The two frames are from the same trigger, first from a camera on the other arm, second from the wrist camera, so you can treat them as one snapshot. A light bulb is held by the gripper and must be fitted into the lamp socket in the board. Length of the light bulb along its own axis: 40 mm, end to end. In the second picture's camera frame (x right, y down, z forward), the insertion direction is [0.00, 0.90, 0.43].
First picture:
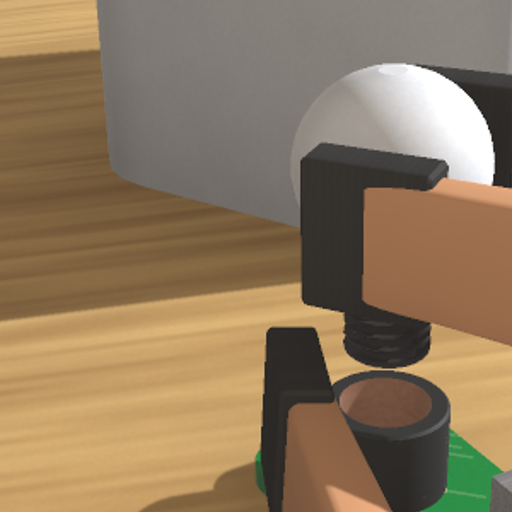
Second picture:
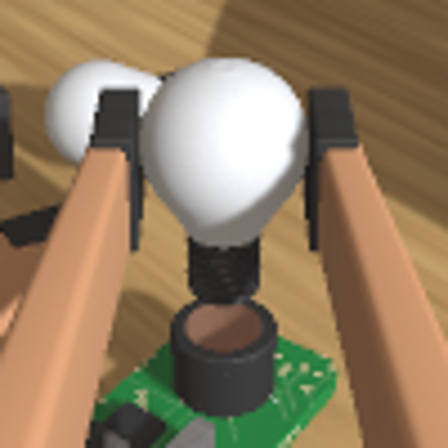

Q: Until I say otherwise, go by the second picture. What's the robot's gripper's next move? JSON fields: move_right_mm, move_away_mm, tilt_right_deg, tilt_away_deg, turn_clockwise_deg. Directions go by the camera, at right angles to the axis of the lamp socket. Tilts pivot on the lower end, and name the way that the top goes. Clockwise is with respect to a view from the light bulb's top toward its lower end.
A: {"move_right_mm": 0.0, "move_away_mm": 0.0, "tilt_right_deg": 0, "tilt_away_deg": 0, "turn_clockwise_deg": 0}
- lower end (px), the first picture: (386, 347)
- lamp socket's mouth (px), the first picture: (385, 402)
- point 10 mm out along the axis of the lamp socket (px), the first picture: (386, 339)
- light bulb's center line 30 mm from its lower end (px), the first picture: (391, 142)
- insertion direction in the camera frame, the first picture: [0.07, 0.89, 0.46]
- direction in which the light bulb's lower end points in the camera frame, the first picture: [0.07, 0.89, 0.46]
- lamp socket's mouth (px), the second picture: (223, 325)
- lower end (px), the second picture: (223, 285)
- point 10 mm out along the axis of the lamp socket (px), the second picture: (223, 279)
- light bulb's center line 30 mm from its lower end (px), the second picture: (223, 124)
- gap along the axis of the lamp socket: 8.8 mm
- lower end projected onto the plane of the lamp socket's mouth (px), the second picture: (223, 325)
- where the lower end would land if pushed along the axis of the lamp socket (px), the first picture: (385, 401)
